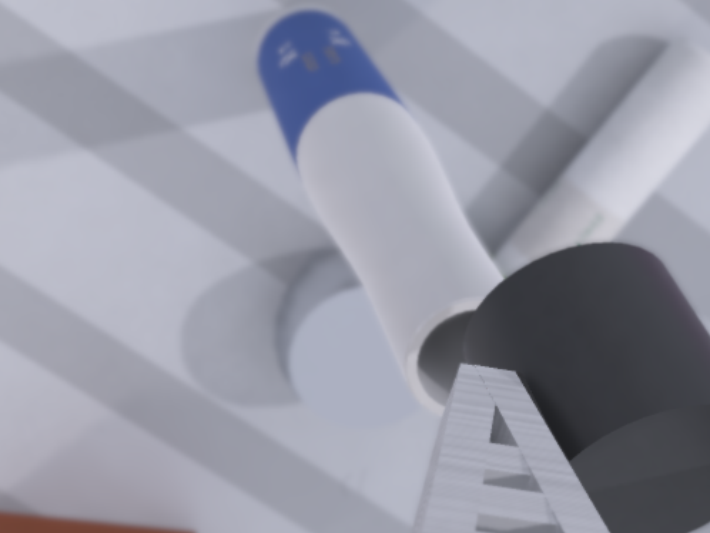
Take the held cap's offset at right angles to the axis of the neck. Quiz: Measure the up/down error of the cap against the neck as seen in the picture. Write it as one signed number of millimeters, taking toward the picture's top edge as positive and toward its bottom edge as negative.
+10.9 mm
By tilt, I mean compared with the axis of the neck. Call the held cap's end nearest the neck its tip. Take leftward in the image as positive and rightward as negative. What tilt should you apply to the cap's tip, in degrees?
-8°
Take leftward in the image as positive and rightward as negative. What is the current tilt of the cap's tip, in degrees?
8°
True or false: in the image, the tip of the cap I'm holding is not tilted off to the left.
False
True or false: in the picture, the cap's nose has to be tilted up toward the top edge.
False
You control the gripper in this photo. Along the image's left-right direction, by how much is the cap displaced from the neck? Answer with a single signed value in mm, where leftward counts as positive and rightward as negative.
-3.0 mm
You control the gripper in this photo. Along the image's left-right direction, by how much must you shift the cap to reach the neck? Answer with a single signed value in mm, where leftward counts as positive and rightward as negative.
+3.0 mm
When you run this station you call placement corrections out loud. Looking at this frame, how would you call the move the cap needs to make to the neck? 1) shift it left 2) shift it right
1
